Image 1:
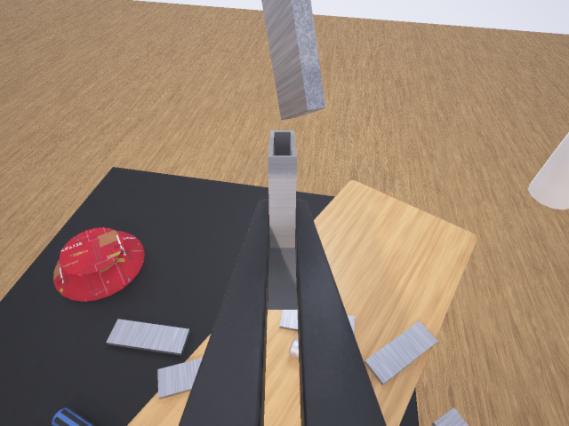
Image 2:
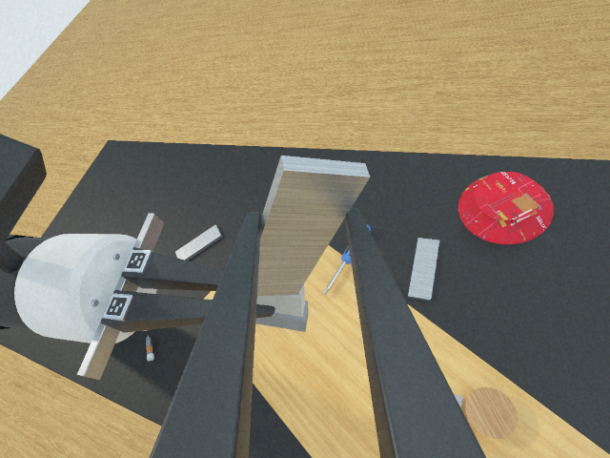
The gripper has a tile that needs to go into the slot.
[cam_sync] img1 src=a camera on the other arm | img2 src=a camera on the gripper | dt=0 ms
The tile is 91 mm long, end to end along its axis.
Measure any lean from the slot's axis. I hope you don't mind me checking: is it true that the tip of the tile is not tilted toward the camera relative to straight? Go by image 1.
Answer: No
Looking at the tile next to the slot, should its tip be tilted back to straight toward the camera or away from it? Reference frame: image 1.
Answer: Its tip should be tilted back away from the camera.
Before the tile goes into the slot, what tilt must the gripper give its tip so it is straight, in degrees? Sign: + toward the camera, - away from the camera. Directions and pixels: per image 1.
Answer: -16.1°
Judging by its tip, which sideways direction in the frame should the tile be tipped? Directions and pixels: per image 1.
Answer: Left
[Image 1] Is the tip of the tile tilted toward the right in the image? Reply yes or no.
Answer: yes
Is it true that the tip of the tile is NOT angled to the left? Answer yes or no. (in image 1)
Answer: yes
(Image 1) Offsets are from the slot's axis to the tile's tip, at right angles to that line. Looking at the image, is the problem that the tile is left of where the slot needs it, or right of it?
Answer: It's right of it.
